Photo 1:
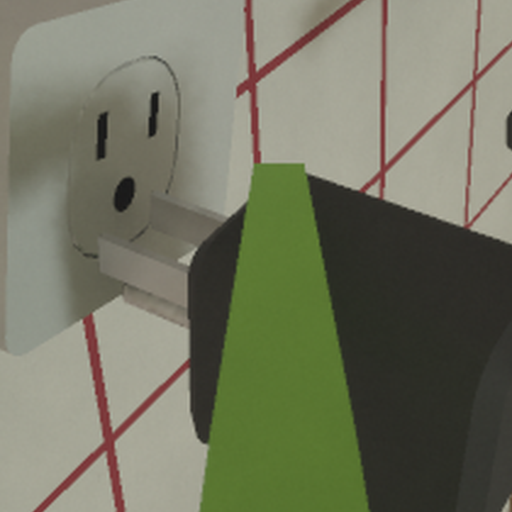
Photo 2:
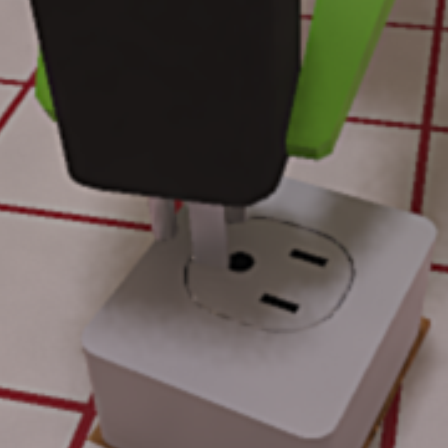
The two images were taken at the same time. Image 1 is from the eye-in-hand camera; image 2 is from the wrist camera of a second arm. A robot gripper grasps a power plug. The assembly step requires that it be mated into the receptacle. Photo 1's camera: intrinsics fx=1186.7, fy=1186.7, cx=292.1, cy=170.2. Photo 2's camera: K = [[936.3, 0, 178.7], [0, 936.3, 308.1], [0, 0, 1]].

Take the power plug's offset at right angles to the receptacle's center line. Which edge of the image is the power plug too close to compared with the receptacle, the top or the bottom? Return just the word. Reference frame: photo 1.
bottom
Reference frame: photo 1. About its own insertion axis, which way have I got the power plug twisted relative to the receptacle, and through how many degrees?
Counterclockwise, through 12 degrees.
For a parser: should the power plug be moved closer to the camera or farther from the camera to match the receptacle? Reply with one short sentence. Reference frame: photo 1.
It should be moved closer to the camera.
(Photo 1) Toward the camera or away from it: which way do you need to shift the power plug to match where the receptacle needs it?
Toward
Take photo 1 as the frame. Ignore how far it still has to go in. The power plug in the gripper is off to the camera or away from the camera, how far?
Away from the camera, 6.9 mm.
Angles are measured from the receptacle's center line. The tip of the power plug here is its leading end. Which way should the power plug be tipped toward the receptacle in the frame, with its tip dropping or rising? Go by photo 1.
dropping
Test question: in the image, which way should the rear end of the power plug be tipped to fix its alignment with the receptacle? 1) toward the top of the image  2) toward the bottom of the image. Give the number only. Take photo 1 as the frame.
1
